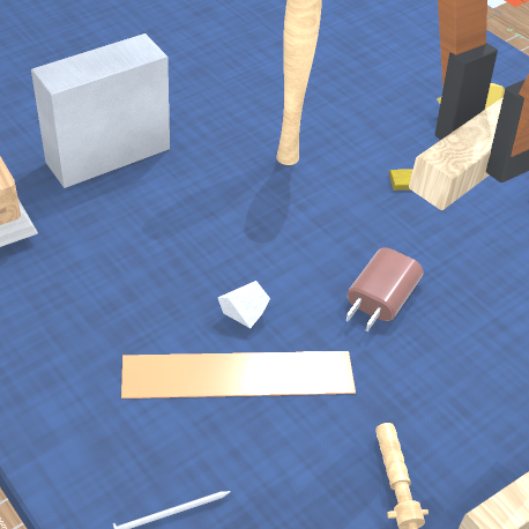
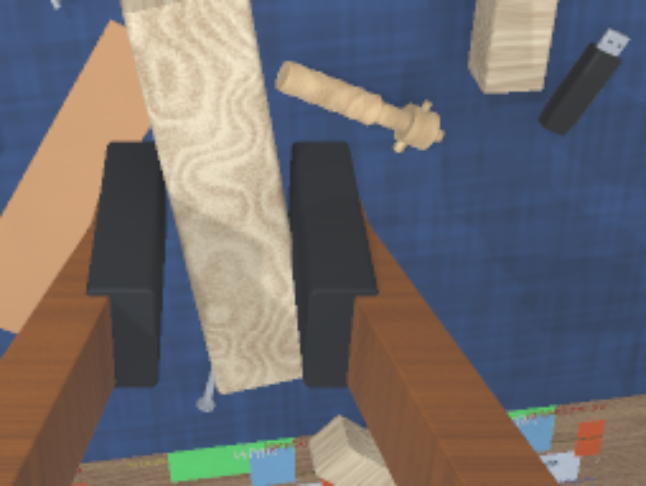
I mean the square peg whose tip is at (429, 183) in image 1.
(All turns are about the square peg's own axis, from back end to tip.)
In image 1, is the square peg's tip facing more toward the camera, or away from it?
Toward
